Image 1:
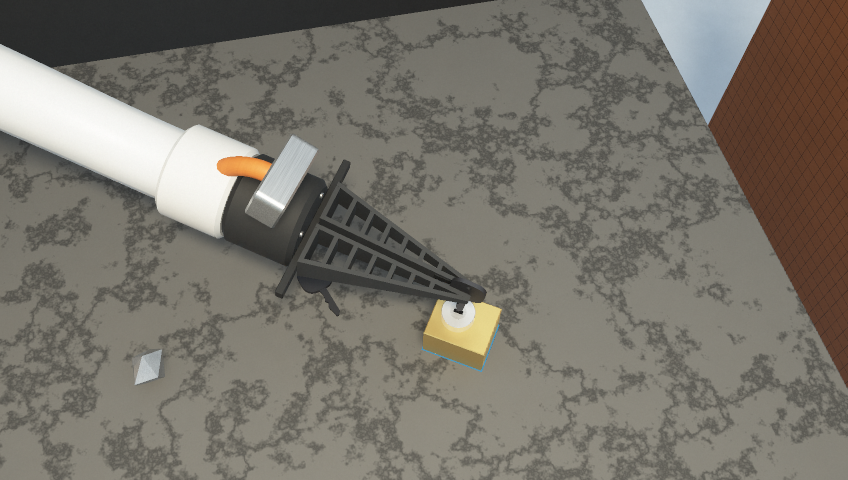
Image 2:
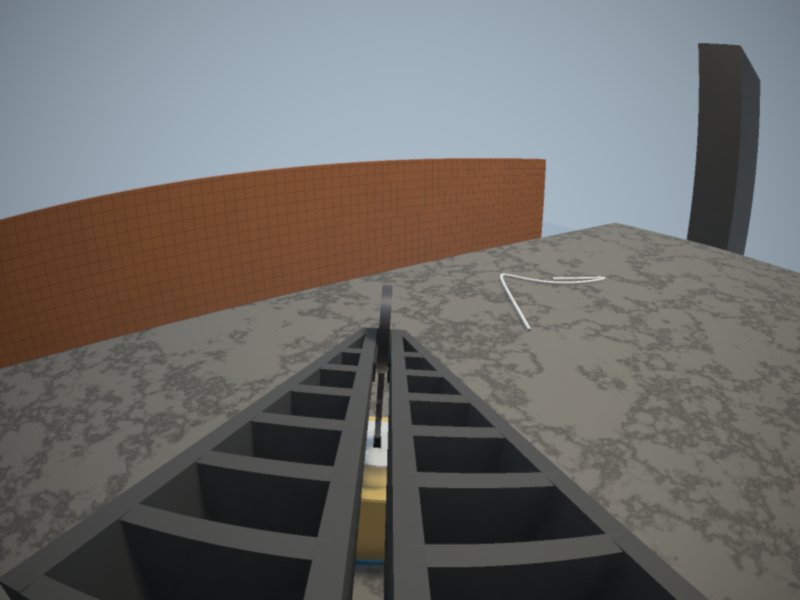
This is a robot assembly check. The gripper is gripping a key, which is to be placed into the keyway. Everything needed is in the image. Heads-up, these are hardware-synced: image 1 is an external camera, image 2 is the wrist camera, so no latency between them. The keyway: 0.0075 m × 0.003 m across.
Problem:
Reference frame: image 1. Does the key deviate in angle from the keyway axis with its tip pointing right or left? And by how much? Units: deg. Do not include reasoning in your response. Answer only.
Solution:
8° left
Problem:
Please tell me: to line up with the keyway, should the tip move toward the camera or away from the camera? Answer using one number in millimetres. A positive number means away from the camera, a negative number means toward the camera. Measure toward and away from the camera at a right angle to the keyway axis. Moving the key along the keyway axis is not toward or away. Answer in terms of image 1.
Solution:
0
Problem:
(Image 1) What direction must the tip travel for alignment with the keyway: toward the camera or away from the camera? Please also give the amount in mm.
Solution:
0 mm
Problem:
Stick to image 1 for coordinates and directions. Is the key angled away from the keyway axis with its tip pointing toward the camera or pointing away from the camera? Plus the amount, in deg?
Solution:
1° away
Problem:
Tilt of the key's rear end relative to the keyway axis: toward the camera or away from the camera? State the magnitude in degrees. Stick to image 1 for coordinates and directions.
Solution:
1° toward
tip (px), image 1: [457, 309]
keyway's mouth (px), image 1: [458, 311]
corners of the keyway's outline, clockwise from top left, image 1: [454, 308], [463, 311], [462, 314], [453, 311]
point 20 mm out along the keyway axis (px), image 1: [459, 301]
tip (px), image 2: [377, 436]
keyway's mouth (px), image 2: [377, 441]
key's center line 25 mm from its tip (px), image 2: [381, 374]
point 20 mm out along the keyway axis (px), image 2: [381, 398]
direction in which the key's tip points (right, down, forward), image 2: [-0.08, 0.97, 0.24]
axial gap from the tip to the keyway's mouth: 3 mm
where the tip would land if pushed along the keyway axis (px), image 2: [376, 442]
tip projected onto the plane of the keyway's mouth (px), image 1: [457, 311]
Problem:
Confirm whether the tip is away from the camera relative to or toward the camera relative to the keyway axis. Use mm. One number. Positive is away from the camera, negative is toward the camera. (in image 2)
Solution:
-1
